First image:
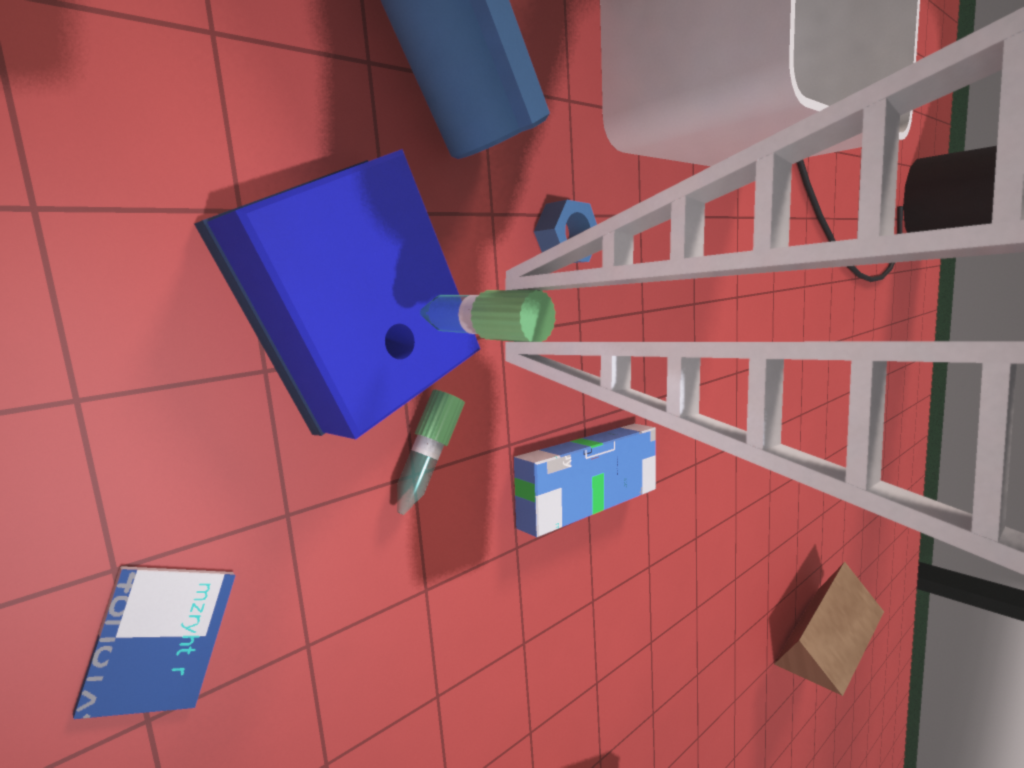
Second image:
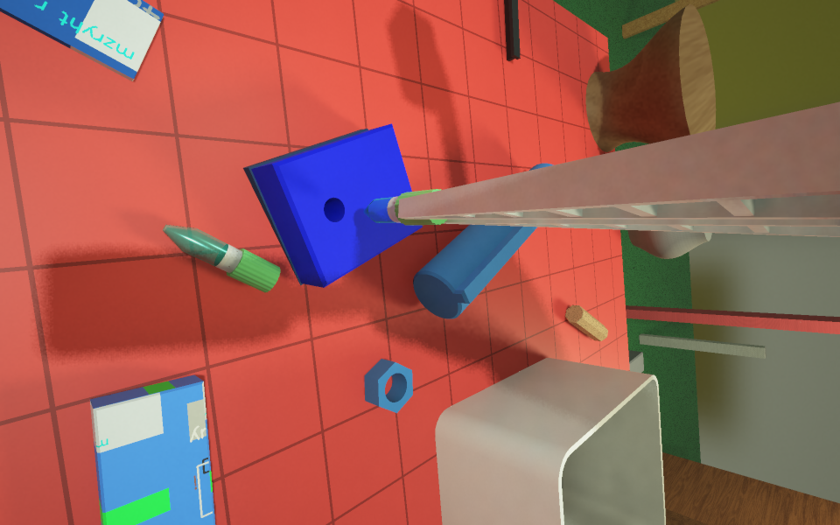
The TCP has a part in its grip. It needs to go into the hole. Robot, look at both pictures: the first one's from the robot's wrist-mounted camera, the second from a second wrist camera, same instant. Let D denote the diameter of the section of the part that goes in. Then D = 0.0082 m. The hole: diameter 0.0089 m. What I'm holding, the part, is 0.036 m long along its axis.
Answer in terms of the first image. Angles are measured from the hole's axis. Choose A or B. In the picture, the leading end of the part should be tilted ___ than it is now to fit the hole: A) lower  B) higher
A

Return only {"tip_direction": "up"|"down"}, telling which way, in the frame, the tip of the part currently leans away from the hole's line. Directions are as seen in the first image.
{"tip_direction": "up"}
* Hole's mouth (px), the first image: [400, 341]
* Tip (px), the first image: [423, 312]
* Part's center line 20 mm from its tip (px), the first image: [480, 314]
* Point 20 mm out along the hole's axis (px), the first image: [452, 341]
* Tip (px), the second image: [366, 211]
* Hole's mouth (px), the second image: [334, 209]
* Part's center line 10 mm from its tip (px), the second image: [383, 210]
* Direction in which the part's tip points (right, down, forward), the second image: [-0.67, -0.06, 0.74]
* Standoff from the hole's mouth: 9.4 mm
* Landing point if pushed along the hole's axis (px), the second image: [350, 212]
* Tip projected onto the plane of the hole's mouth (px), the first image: [400, 313]
